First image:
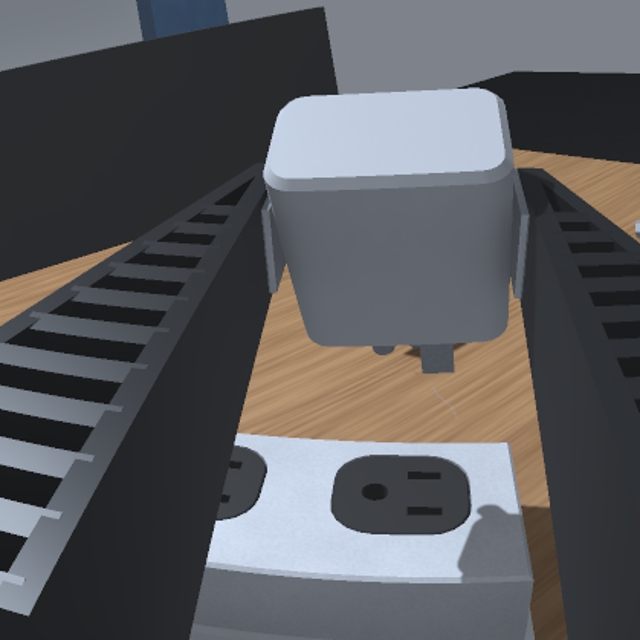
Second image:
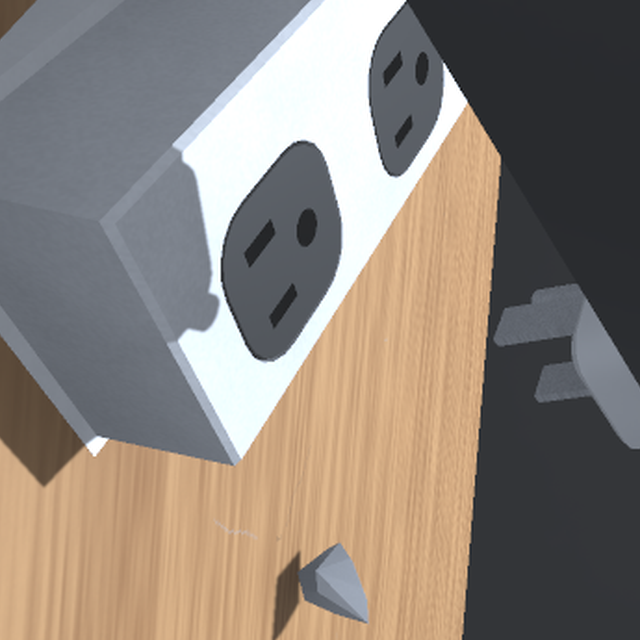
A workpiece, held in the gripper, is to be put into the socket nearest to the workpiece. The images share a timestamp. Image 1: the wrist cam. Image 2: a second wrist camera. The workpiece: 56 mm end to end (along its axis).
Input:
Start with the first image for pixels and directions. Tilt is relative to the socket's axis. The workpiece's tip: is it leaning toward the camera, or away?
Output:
away

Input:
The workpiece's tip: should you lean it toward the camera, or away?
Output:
toward

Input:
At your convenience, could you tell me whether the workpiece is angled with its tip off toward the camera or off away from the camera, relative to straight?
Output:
Away

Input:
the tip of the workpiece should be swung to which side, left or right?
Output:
left

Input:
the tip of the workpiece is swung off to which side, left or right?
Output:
right

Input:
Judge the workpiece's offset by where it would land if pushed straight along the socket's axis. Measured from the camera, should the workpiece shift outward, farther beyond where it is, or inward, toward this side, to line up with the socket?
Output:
Inward

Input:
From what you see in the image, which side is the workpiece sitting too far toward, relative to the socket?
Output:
The right

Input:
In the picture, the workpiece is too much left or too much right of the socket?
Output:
Too much right

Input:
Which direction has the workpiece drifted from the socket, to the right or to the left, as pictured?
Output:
It has drifted to the right.
